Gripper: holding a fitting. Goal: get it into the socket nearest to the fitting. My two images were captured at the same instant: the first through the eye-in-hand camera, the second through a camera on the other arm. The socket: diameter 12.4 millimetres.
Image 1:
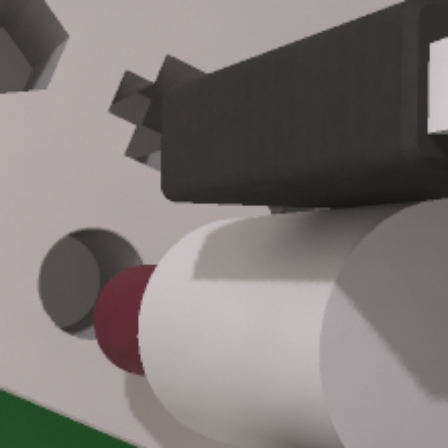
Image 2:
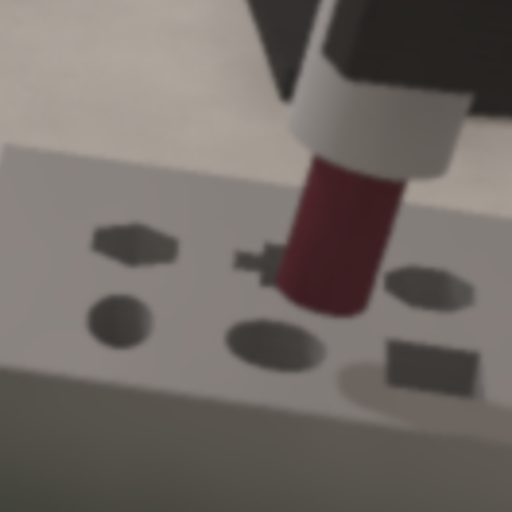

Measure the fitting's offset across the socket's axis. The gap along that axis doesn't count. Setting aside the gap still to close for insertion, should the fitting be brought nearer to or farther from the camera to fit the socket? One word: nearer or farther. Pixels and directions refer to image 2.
farther
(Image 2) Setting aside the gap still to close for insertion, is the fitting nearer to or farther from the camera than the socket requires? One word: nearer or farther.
nearer
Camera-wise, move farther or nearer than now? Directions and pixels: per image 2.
Farther
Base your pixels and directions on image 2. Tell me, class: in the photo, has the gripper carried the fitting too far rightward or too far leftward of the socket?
It has carried it too far rightward.
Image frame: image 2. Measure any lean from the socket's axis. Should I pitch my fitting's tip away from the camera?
Yes.
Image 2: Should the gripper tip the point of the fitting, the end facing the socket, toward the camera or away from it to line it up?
Away from it
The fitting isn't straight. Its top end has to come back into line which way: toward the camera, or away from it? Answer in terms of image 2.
toward
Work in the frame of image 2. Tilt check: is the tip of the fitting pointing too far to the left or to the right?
left
